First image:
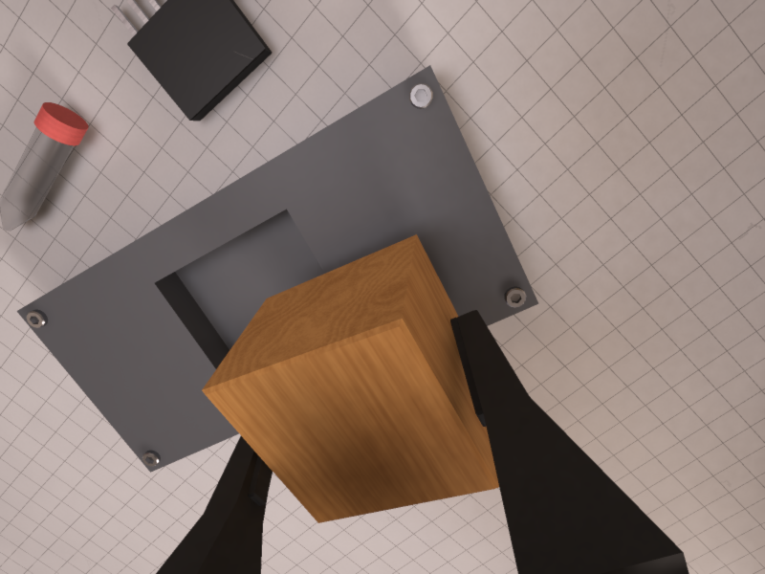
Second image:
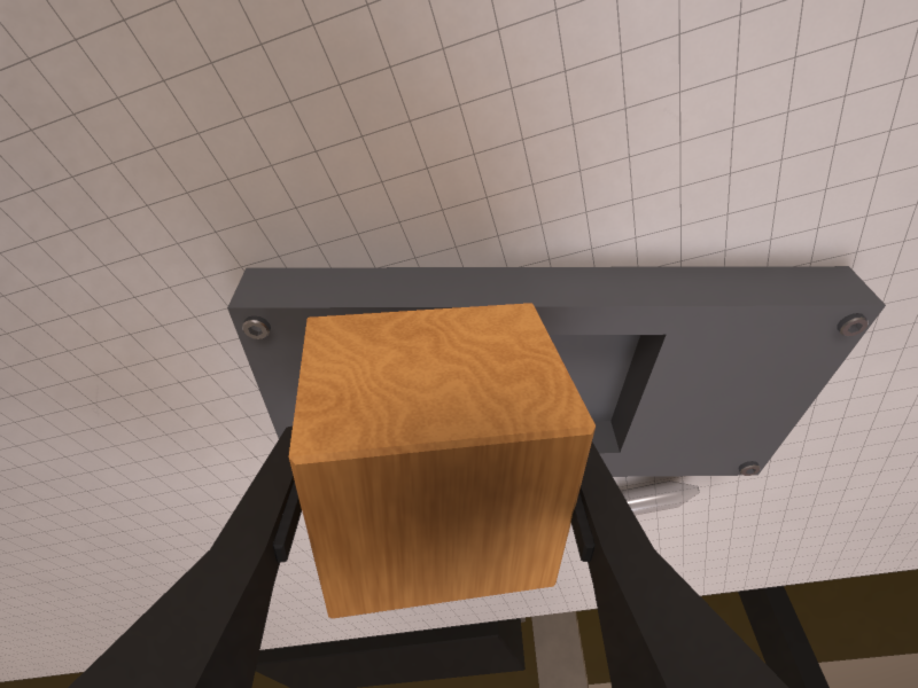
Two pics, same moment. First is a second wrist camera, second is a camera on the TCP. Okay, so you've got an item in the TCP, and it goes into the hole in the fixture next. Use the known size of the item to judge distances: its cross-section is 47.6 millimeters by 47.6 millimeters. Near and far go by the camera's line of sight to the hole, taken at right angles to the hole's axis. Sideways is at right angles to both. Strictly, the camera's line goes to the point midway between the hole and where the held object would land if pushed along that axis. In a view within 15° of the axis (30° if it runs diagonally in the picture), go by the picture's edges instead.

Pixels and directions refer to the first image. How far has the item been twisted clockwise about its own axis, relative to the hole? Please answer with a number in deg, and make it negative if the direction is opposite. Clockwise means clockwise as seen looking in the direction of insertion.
2
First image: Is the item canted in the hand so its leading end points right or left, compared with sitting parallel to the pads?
right
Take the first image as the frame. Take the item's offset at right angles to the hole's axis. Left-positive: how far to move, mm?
33.6 mm
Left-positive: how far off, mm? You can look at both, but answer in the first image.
-33.6 mm
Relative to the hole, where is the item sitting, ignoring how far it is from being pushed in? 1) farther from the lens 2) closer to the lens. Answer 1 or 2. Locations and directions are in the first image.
2
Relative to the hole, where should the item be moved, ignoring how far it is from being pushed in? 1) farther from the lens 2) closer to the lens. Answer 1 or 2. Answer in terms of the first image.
1
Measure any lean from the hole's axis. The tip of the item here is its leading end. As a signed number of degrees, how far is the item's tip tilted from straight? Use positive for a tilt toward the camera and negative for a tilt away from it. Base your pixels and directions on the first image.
+11°
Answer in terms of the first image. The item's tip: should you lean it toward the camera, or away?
away
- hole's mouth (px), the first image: (262,316)
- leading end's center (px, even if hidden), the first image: (378,334)
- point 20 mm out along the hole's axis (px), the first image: (238,344)
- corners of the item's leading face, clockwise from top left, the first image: (271,298), (415,237), (482,369), (349,408)
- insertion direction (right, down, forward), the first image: [0.08, -0.33, 0.94]
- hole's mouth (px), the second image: (549,401)
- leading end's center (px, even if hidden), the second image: (424,392)
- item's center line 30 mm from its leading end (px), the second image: (440,494)
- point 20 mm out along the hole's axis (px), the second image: (560,463)
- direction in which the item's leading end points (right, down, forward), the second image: [-0.16, -0.59, 0.79]
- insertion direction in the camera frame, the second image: [-0.02, -0.70, 0.72]
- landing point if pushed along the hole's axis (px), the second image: (425,358)
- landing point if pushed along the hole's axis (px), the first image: (381,318)
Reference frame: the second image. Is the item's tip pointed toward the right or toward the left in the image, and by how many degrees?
Toward the left, 9°
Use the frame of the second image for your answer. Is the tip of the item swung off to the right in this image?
No.
